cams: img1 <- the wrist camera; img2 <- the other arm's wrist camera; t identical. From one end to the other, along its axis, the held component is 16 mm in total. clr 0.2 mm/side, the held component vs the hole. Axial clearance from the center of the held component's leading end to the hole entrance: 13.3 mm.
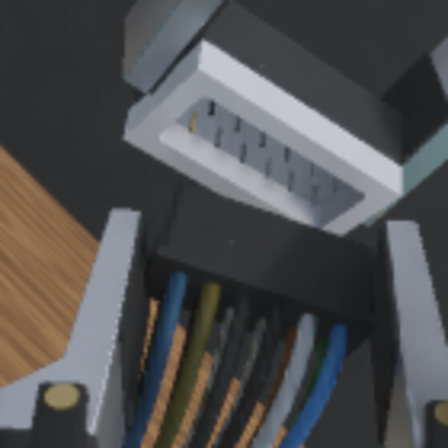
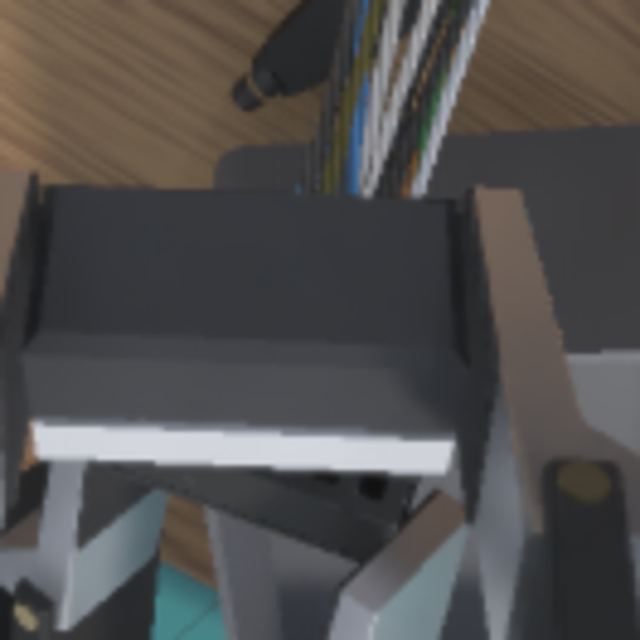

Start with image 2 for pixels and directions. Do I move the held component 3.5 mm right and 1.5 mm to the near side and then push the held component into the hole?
No. That move goes the wrong way. Tilt the held component's rear end 6° to the near side, pivoting on its leading end. Turn it 18° clockwise, as seen from its rear end. Move the held component 3.5 mm left and 1.5 mm to the near side. Then slide it straight in.
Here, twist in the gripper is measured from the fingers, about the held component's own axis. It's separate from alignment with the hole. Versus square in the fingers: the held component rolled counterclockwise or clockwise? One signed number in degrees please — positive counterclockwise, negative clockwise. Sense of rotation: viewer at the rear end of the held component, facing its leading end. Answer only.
-19
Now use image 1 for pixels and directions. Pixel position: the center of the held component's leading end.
[269, 234]
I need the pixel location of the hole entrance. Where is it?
[264, 167]
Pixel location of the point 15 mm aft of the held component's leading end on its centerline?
[256, 305]
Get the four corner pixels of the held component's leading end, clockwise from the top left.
[179, 179], [383, 248], [350, 284], [157, 220]
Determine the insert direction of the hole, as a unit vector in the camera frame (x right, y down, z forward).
[0.10, -0.77, 0.63]
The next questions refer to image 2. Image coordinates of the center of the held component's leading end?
[269, 426]
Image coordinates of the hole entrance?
[244, 379]
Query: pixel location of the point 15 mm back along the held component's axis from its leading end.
[265, 471]
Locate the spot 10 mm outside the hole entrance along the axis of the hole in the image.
[242, 421]
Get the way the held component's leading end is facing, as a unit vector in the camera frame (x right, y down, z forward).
[0.01, -0.54, -0.84]
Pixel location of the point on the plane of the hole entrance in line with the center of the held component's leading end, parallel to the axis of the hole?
[273, 371]
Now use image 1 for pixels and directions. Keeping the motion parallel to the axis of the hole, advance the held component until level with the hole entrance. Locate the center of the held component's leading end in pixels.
[273, 180]
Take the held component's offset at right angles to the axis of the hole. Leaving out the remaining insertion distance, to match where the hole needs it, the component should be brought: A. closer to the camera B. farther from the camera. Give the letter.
A
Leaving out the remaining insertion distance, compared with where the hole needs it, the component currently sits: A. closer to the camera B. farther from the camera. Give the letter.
B
